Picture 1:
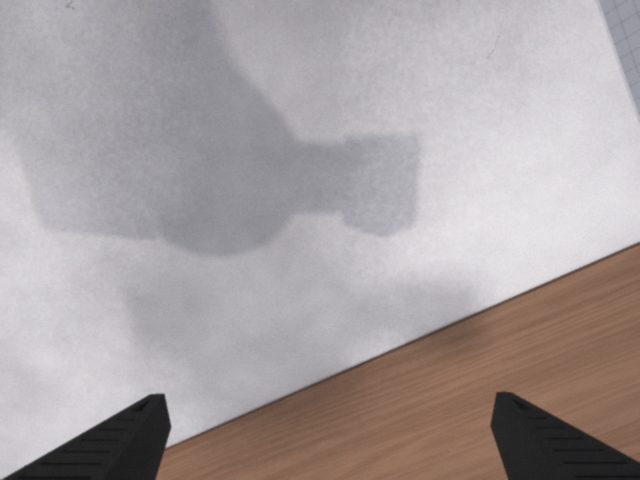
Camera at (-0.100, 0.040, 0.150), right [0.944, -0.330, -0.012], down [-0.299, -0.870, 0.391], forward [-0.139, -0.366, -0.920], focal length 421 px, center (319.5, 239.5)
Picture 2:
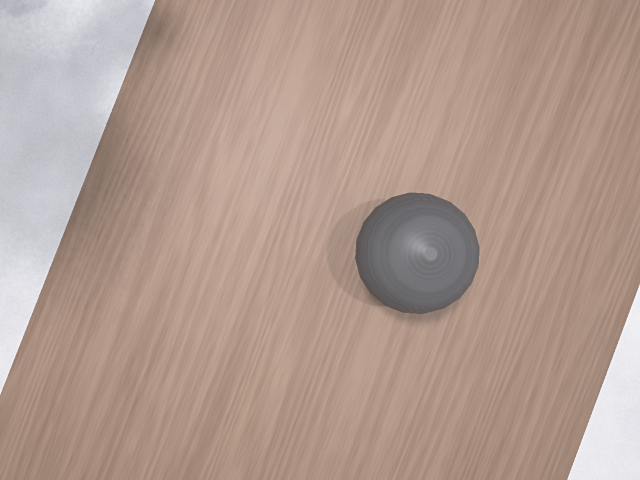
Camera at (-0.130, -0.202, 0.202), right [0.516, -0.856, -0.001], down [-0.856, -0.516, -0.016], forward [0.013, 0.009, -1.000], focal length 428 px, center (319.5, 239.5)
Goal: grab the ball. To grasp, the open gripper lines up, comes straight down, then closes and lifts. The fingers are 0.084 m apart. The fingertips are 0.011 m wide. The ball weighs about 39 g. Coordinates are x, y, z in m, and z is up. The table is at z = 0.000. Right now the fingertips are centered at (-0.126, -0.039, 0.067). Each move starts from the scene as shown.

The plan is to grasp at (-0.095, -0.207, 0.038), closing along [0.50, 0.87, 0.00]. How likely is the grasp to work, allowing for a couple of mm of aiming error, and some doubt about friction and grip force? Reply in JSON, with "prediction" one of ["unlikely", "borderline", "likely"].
{"prediction": "unlikely"}

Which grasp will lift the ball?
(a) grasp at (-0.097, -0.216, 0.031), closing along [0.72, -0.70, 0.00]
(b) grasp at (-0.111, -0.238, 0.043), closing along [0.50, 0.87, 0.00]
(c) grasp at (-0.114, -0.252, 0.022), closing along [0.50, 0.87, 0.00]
(c)
